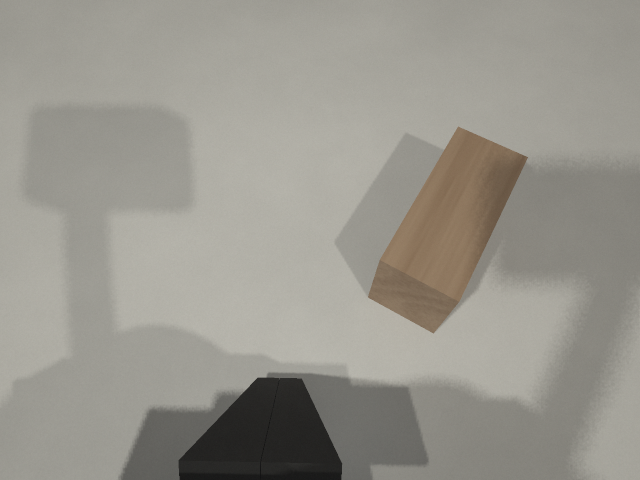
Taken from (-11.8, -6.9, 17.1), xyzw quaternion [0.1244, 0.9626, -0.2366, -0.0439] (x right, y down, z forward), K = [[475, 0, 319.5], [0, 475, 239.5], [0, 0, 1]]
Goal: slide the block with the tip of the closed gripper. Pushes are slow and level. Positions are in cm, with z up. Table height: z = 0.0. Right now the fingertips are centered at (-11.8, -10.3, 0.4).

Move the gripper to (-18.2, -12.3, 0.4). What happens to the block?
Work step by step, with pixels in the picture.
The push goes from (279, 382) to (432, 284).
In the picture, it goes mostly right.
The center of mass is at (445, 229). Projected to the push's height, it's at (437, 244).
The push's line passes below the center of mass.
Pushing right, below the center of mass, turns it counterclockwise.
Answer: It slides, and turns counterclockwise by about 20° (seen from above).
